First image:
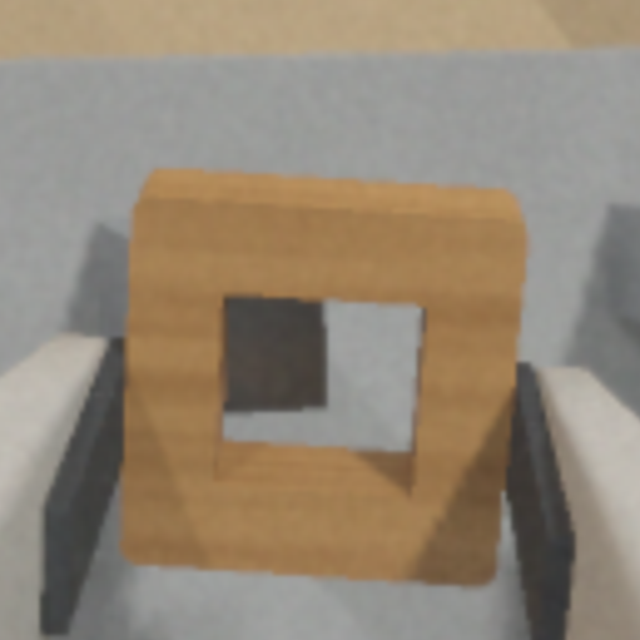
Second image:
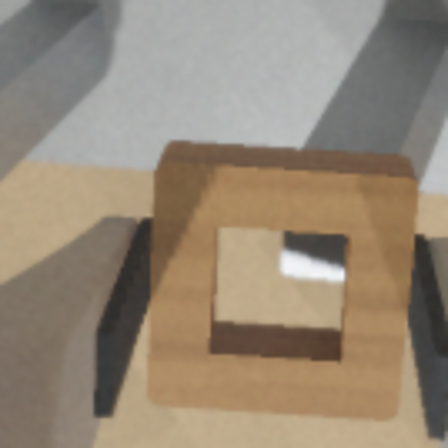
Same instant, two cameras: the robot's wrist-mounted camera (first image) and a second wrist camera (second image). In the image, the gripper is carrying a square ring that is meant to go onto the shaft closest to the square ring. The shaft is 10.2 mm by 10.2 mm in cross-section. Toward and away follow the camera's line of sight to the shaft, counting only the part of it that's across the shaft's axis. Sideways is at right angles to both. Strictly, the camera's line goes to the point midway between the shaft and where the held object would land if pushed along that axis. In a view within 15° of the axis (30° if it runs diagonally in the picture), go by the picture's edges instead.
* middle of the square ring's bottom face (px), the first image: (321, 356)
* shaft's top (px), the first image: (251, 337)
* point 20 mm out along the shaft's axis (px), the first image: (311, 375)
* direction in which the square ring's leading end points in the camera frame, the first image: [0.03, -0.32, 0.95]
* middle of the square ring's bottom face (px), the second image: (281, 265)
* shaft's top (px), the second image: (331, 233)
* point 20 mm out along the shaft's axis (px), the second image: (282, 335)
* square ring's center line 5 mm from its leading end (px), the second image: (280, 282)
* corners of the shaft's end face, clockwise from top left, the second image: (280, 183), (382, 191), (381, 283), (283, 273)
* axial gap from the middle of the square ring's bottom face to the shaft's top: 8.2 mm
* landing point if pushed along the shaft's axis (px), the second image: (301, 227)
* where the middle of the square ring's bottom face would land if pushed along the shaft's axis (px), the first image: (296, 341)

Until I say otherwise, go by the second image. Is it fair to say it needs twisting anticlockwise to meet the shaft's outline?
Yes

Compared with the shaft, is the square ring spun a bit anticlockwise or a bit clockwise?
clockwise

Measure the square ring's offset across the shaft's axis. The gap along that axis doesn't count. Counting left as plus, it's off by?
2.9 mm

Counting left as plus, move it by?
-2.9 mm

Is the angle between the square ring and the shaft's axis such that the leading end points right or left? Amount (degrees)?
8 degrees left

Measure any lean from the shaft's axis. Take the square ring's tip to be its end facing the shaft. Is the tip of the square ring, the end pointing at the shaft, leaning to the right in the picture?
No

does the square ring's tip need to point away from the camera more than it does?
no

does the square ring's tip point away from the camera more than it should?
yes
